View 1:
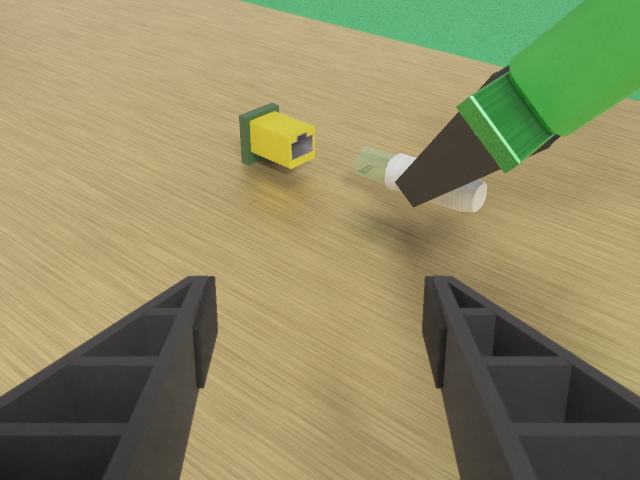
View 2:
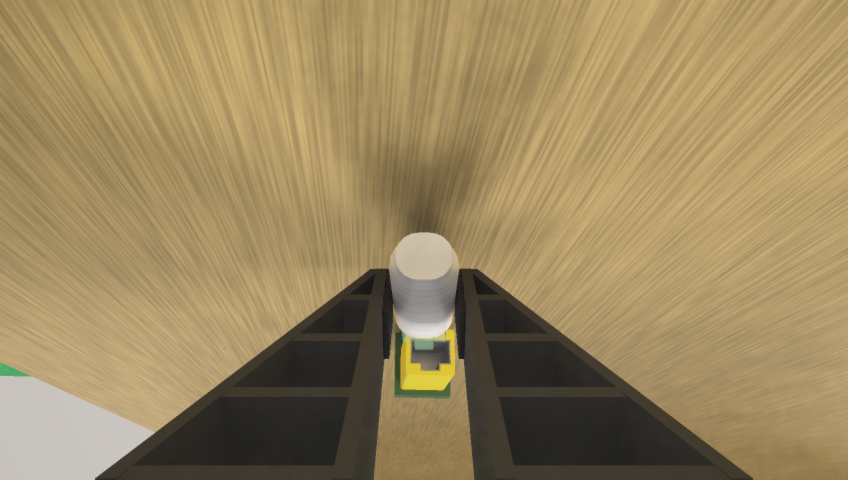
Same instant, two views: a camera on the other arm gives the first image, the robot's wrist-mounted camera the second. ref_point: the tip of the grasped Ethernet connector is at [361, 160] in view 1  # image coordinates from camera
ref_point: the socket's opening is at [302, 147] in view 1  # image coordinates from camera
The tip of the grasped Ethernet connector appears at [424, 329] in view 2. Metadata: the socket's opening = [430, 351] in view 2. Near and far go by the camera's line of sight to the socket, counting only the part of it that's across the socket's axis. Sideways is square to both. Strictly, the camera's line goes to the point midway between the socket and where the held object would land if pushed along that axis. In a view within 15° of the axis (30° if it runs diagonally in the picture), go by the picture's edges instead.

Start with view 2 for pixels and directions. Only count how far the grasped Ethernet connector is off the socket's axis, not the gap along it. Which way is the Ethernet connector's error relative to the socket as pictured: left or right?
Left
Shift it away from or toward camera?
Away
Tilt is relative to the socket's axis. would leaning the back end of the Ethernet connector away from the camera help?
yes
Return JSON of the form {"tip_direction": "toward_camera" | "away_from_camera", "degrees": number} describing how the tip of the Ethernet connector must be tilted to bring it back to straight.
{"tip_direction": "toward_camera", "degrees": 2}
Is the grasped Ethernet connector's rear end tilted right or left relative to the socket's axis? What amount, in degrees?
6° left
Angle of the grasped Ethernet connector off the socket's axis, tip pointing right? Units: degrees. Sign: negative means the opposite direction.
6
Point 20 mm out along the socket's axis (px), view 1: [337, 161]
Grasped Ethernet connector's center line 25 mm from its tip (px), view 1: [415, 177]
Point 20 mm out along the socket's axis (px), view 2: [438, 334]
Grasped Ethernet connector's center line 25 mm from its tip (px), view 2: [424, 300]
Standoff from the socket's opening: 28.2 mm
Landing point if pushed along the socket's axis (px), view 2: [414, 355]
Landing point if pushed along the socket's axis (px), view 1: [310, 140]
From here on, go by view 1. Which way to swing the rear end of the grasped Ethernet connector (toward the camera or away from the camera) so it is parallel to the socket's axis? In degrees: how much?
5° toward
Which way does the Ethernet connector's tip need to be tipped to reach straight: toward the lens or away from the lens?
Away from the lens, by 5°.
